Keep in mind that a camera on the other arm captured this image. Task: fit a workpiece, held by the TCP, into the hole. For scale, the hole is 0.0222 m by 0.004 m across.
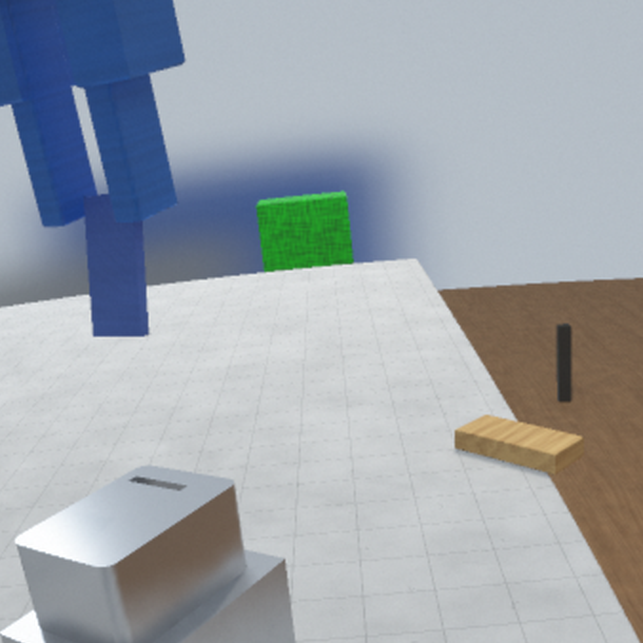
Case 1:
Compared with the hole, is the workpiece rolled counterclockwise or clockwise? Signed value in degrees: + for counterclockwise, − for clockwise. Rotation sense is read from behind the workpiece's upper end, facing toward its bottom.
1

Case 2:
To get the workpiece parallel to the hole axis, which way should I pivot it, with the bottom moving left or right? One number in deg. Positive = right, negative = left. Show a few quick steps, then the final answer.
Bottom at x=120, y=335
30 mm back along its center line: x=114, y=242
If it were straight, that would be at x=105, y=244
The difference has a component of 9.5 px right
At about 3.17 px/mm, that's 9.5 / 3.17 = 3.0 mm
Its upper end leans asin(3.0 / 30) = 6° that way, so its bottom points left
=> 6

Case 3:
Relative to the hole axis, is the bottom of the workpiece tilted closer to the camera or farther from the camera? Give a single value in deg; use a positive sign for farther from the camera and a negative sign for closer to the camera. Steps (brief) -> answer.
If it were straight, the workpiece would be seen about 77° from end-on
It's seen about 85° from end-on
Its upper end leans 85 - 77 = 8° farther from the camera, so its bottom points closer to the camera
=> -8

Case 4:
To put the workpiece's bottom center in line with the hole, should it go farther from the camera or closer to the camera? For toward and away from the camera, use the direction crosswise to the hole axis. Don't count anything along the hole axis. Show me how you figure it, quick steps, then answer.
Bottom at x=120, y=335, hole at x=157, y=483
Gap along the axis ≈ 45.0 mm
Pushed straight in, it lands at x=143, y=464
Its miss has a component of 21.3 px farther from the camera
Scale that way ≈ 1.13 px/mm
Offset = 21.3 / 1.13 = 18.8 mm
=> closer

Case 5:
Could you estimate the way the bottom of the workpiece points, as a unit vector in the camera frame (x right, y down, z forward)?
[0.05, 0.96, 0.28]

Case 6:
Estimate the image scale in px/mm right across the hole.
3.1
